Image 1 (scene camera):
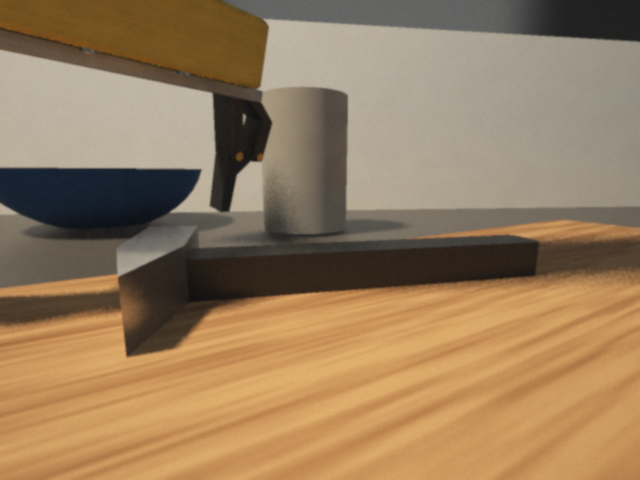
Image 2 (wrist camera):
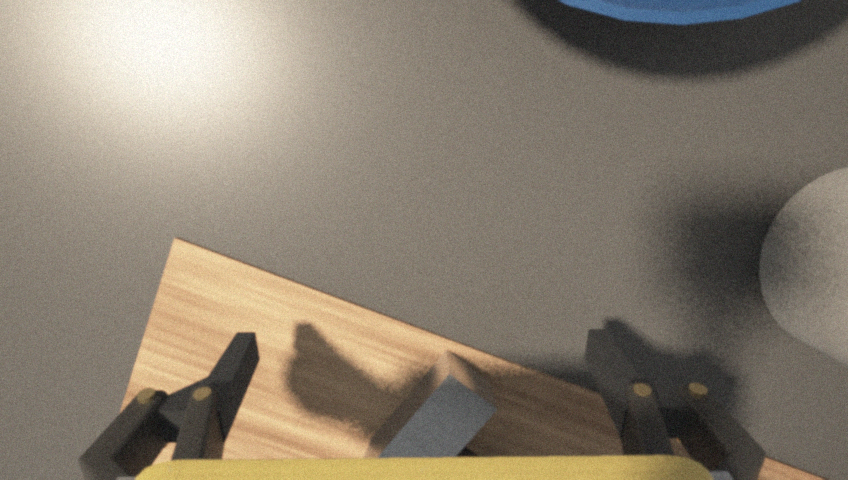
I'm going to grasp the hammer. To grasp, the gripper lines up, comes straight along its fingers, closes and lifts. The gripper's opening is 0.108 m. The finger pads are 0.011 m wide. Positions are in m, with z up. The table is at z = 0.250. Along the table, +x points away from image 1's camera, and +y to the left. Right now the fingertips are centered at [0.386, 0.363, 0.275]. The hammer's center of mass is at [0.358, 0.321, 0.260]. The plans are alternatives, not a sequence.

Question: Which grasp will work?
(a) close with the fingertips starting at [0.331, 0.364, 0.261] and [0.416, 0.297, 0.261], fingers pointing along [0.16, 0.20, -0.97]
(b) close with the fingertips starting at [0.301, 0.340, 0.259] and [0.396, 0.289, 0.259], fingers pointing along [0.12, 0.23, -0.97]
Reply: (a)

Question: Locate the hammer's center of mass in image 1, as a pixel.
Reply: [187, 266]
